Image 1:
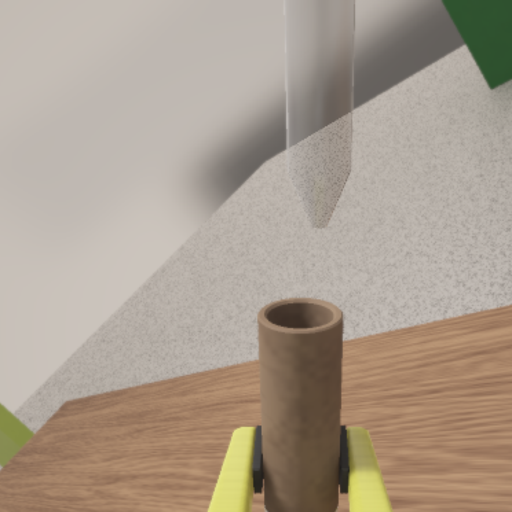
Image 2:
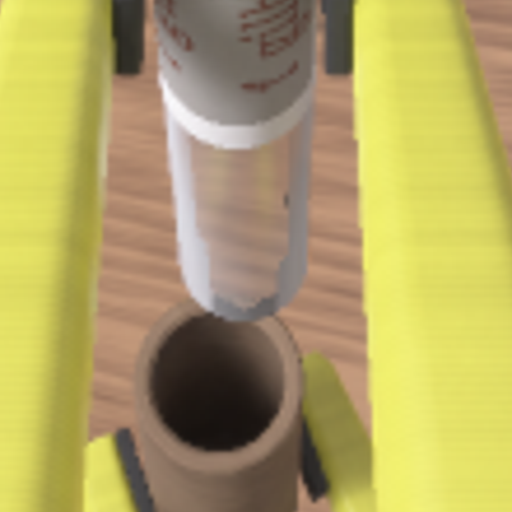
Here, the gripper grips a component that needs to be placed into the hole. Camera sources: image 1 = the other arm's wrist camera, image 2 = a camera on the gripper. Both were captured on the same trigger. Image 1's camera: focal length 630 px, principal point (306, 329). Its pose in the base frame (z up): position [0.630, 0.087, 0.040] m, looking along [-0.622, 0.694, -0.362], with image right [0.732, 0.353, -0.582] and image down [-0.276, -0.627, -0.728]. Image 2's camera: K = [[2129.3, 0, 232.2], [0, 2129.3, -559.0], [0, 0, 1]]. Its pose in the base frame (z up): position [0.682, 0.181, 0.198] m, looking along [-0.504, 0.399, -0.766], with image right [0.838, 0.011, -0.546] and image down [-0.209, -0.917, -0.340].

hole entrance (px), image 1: (300, 313)
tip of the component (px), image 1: (319, 226)
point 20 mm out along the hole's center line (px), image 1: (300, 219)
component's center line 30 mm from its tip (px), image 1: (319, 62)
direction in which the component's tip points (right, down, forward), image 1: [0.01, 0.91, 0.42]
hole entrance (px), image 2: (218, 379)
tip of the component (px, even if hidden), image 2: (245, 292)
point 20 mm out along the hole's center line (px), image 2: (215, 319)
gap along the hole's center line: 18.1 mm
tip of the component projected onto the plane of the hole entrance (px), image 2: (245, 347)
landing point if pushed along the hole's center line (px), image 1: (318, 309)
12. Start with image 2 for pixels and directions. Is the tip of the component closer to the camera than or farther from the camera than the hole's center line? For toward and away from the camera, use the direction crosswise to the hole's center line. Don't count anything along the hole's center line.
farther
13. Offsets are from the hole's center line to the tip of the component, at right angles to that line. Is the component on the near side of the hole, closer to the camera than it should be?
No
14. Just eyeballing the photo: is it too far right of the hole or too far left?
It's too far right.
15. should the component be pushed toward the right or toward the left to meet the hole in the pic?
toward the left
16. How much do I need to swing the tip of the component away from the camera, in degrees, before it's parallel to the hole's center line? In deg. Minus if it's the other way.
0
